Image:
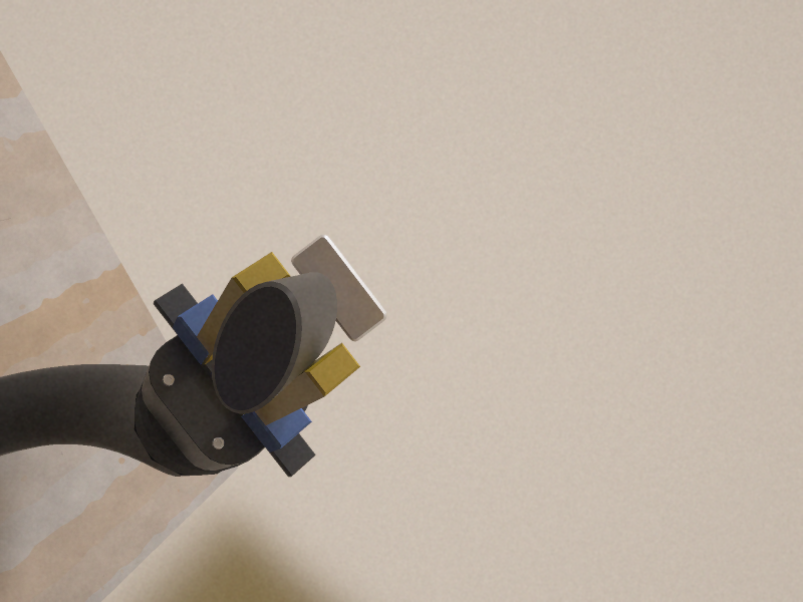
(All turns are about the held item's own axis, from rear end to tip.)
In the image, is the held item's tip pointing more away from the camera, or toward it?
Toward
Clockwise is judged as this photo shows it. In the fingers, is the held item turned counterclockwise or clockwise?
Counterclockwise
